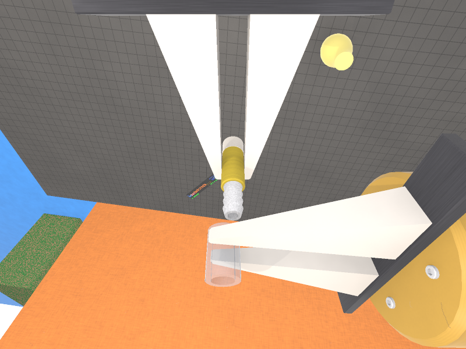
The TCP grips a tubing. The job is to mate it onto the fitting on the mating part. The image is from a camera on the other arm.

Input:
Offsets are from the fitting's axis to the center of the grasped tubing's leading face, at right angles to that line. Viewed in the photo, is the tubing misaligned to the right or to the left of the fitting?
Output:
Left
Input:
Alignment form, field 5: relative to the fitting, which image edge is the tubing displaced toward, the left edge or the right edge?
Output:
Left edge
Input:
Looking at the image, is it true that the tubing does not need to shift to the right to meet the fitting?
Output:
No
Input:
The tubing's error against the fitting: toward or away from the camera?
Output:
Away
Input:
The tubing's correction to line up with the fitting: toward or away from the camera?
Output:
Toward
